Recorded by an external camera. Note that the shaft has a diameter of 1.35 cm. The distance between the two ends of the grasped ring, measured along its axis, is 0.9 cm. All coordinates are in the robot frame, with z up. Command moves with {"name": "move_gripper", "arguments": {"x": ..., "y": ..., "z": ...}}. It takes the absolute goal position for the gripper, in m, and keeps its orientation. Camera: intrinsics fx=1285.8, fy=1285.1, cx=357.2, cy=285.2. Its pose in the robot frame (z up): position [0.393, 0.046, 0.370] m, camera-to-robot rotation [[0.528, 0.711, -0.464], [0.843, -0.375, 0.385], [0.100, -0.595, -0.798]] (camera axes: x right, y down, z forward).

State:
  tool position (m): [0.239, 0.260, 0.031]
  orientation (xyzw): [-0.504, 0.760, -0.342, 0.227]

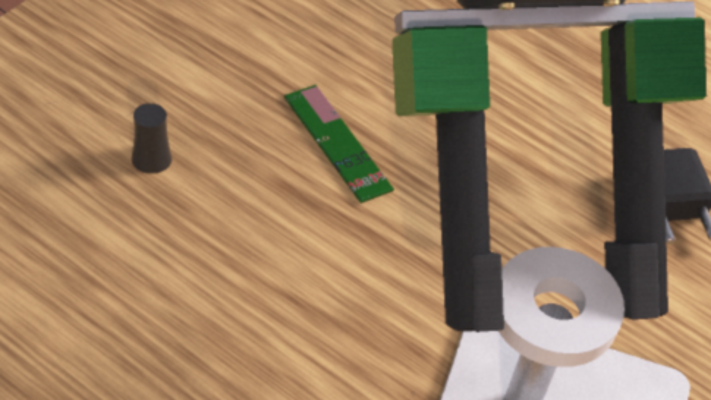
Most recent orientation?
[-0.504, 0.760, -0.342, 0.227]
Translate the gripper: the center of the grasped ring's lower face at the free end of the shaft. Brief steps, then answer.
Now at [0.239, 0.260, 0.031]
Move by [0.001, -0.001, -0.002]
x: 0.239 + 0.001 = 0.240
y: 0.260 - 0.001 = 0.259
z: 0.031 - 0.002 = 0.029
Final answer: {"name": "move_gripper", "arguments": {"x": 0.240, "y": 0.259, "z": 0.029}}
